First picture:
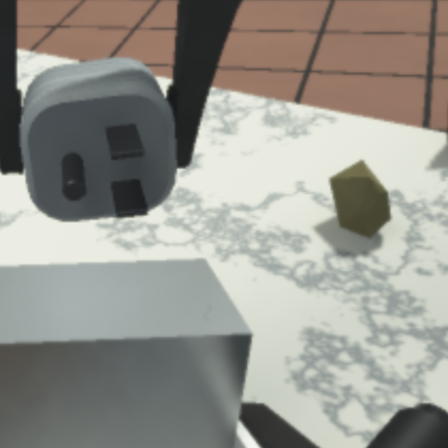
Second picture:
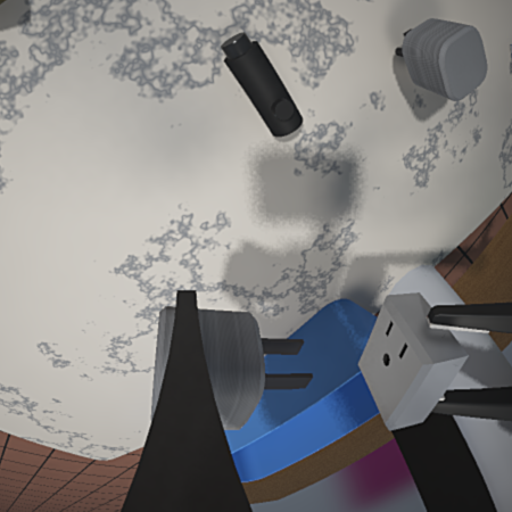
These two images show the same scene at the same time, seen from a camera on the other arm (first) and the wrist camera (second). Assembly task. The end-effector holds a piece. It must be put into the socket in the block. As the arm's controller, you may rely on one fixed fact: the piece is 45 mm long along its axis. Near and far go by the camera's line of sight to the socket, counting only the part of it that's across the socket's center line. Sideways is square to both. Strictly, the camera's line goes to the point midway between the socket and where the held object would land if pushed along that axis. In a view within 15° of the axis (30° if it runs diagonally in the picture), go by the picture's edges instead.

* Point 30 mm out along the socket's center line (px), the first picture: (76, 275)
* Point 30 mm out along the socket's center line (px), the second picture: (323, 357)
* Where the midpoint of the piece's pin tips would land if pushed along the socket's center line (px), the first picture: (156, 305)
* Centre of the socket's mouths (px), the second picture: (391, 349)
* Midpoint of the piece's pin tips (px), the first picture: (104, 188)
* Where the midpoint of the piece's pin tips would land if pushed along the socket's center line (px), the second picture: (411, 357)
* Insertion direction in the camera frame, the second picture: [1.00, 0.00, 0.00]
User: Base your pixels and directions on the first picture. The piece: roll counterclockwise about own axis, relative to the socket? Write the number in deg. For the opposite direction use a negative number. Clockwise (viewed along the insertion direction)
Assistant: -8
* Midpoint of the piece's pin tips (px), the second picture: (299, 372)
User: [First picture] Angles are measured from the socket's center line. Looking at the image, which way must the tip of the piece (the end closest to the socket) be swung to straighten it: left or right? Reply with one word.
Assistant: right
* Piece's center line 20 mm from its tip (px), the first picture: (98, 153)
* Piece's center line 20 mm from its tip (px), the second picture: (237, 372)
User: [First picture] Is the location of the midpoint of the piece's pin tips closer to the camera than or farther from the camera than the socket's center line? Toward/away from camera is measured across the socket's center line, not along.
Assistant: Closer
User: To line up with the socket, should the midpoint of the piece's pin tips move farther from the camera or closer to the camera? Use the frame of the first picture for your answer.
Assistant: Farther
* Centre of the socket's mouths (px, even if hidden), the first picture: (103, 374)
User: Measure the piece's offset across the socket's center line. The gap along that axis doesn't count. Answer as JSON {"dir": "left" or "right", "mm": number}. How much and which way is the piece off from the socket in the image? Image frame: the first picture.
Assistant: {"dir": "right", "mm": 10.6}
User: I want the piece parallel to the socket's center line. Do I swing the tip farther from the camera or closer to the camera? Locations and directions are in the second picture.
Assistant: Closer
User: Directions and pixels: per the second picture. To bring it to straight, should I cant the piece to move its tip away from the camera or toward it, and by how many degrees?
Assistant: Tip toward the camera, 5°
